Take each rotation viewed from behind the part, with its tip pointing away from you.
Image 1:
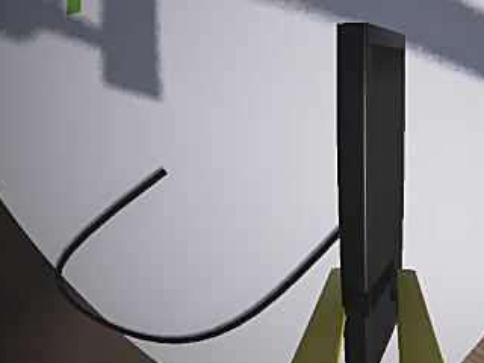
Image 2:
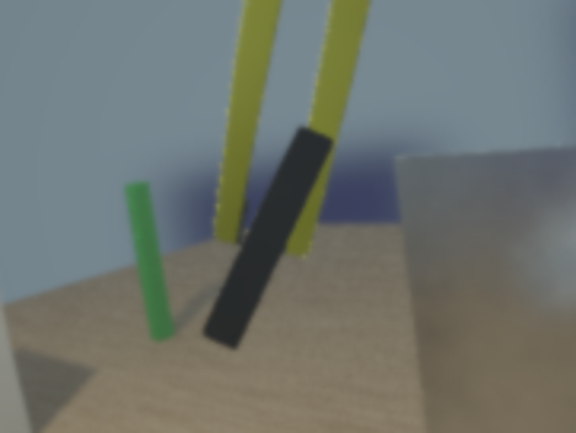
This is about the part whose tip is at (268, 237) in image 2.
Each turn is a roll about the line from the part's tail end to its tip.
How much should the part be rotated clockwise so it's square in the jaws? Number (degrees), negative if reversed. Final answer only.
15
